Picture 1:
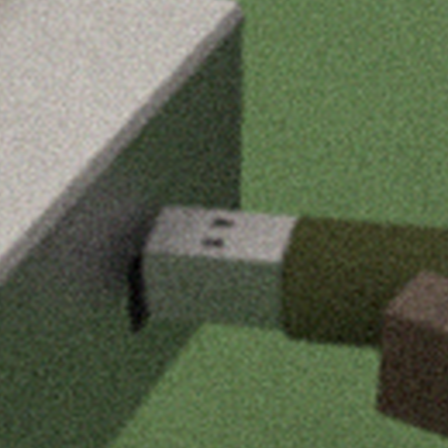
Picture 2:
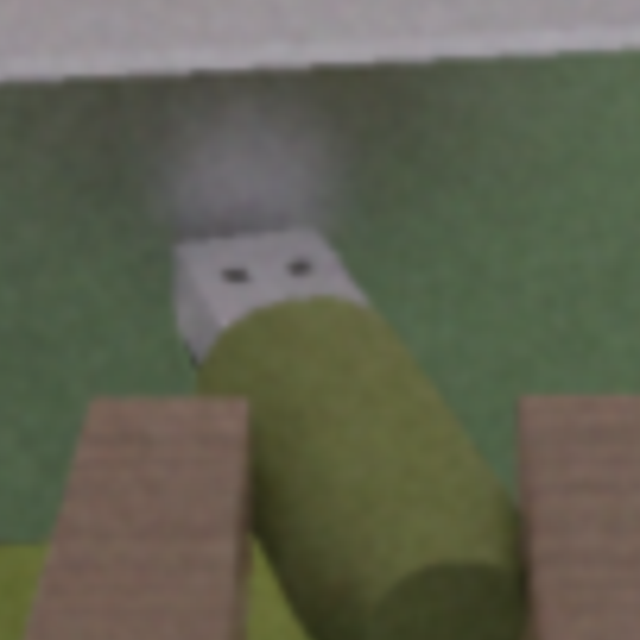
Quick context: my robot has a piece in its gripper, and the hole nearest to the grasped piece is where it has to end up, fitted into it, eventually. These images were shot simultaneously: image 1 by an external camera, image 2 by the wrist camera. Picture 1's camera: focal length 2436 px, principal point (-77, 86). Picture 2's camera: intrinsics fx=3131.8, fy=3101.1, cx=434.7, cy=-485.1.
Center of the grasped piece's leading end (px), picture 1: (154, 264)
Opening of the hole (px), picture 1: (146, 281)
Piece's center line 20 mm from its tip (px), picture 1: (386, 285)
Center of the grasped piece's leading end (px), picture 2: (245, 295)
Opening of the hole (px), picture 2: (259, 326)
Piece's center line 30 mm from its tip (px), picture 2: (391, 537)
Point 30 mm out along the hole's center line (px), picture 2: (311, 605)
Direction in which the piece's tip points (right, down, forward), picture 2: [-0.29, -0.14, 0.95]
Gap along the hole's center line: 1.1 mm
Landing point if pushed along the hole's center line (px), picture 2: (243, 287)
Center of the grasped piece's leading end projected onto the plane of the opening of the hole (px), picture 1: (142, 262)

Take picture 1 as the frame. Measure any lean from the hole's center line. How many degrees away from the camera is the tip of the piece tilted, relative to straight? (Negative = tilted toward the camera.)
-6.2°

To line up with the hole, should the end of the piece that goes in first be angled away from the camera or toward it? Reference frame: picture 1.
away

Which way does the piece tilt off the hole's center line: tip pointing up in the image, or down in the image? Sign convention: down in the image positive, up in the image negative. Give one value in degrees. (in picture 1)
6.6

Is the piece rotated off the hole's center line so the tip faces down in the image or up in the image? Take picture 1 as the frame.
Down

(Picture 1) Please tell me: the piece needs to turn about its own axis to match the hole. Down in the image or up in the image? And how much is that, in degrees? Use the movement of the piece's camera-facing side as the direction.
0.0°

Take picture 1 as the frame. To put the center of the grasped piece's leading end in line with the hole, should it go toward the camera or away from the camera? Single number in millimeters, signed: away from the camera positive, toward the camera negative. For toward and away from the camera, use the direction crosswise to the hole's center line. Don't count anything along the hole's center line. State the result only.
2.0

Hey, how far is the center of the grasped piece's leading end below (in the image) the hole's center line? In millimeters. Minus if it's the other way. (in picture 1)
-1.6

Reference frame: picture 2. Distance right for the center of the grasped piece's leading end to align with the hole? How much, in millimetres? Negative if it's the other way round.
0.5

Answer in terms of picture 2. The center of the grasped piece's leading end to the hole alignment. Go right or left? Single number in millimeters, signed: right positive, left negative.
0.5
